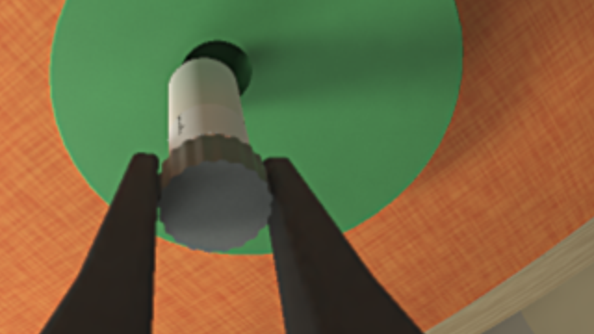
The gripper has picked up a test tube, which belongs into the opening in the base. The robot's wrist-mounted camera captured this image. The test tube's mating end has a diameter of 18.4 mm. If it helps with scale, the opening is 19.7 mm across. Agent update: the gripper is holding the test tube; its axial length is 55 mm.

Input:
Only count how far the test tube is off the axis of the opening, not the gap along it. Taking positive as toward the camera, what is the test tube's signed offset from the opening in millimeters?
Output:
-2.3 mm
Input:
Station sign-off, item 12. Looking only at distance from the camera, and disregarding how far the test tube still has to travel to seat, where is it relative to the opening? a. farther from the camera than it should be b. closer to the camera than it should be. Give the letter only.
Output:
a
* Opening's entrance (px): (216, 73)
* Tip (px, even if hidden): (202, 88)
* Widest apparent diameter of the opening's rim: 72 px
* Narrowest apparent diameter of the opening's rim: 65 px
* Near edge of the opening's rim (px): (212, 40)
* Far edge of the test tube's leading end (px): (205, 115)
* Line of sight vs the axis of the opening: 25 degrees
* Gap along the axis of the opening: 3.5 mm
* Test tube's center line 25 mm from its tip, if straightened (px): (206, 134)
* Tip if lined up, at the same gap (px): (217, 78)
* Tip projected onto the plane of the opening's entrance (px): (202, 82)
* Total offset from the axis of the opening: 4.8 mm
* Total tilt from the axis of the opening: 1 degree
